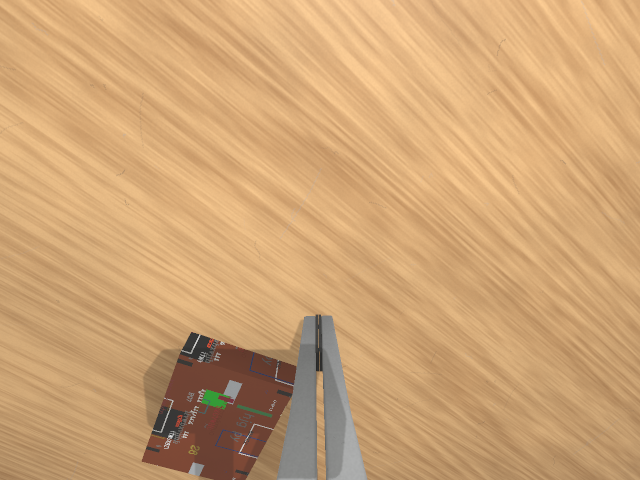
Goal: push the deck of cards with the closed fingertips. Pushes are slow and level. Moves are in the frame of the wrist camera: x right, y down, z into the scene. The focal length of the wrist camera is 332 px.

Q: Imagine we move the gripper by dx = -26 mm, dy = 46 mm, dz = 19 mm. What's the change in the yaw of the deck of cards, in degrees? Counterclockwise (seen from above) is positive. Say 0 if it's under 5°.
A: -12

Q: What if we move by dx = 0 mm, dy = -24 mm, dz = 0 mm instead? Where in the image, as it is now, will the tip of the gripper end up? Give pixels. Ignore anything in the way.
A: (318, 274)
